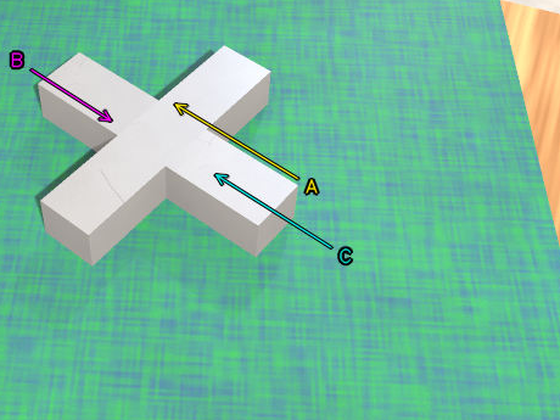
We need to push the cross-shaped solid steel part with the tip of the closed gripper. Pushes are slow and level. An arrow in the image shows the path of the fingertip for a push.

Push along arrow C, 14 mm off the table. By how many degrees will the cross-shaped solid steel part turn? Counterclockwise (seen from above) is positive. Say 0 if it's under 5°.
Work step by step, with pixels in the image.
The push goes from (331, 247) to (216, 175).
In the image, it goes mostly left.
The center of mass is at (162, 148). Projected to the push's height, it's at (162, 141).
The push's line passes through the center of mass.
Pushing left, through the center of mass, slides it with almost no turn.
Answer: 0
